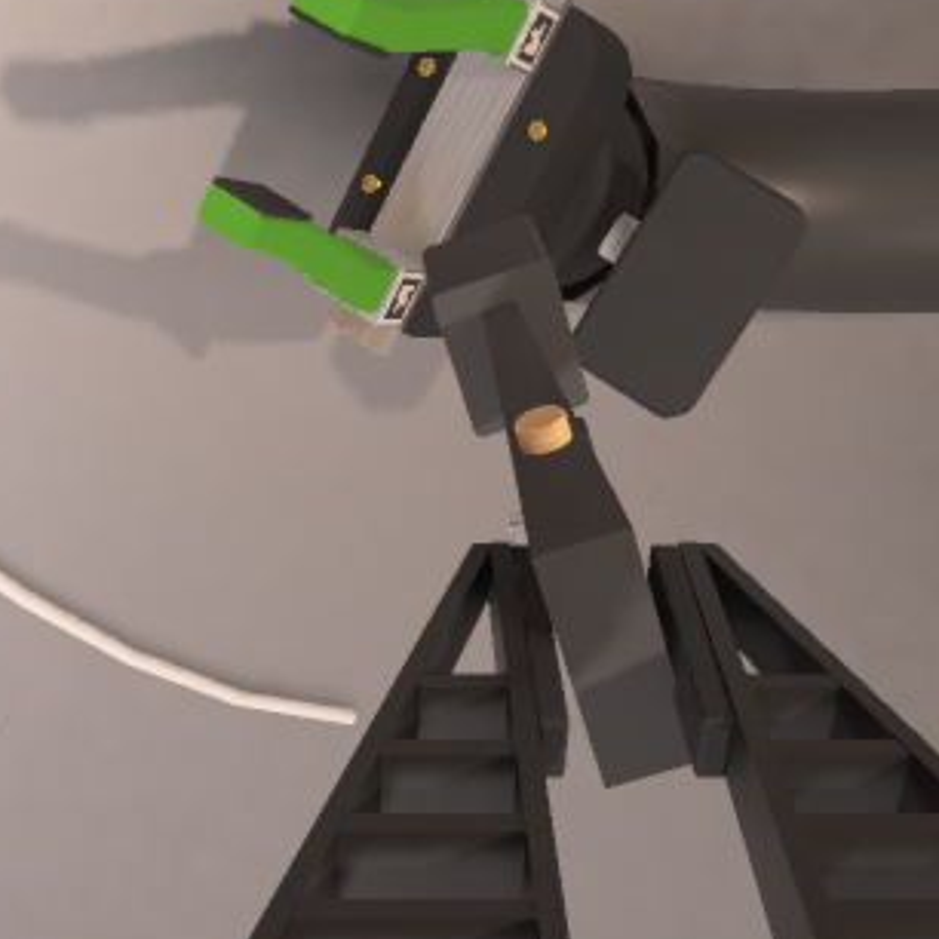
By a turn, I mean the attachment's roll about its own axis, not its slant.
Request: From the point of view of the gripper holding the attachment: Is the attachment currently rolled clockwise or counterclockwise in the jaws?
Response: counterclockwise
